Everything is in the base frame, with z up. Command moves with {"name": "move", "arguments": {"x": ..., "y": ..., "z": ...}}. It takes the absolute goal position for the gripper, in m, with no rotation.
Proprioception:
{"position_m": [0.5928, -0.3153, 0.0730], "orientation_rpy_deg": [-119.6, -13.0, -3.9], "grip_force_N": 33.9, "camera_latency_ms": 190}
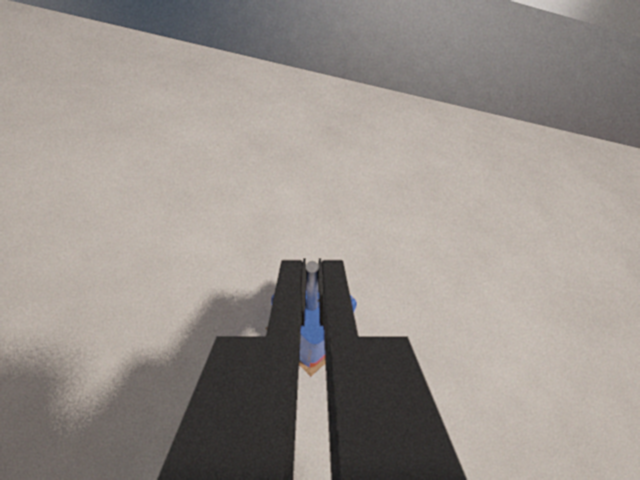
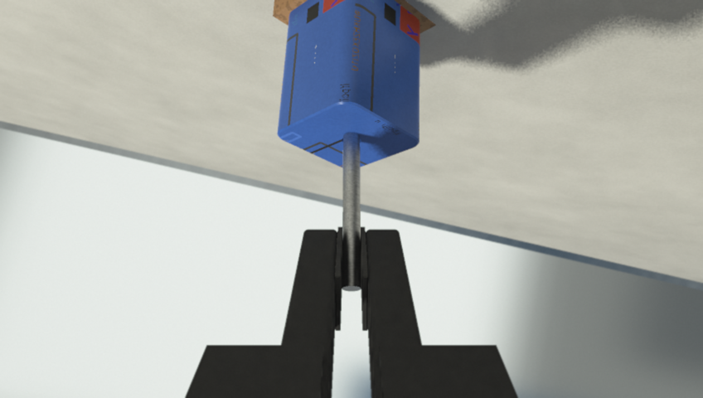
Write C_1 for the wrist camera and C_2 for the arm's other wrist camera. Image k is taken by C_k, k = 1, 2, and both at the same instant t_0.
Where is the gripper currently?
[0.5928, -0.3153, 0.0730]

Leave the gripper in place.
{"name": "move", "arguments": {"x": 0.5928, "y": -0.3153, "z": 0.0730}}
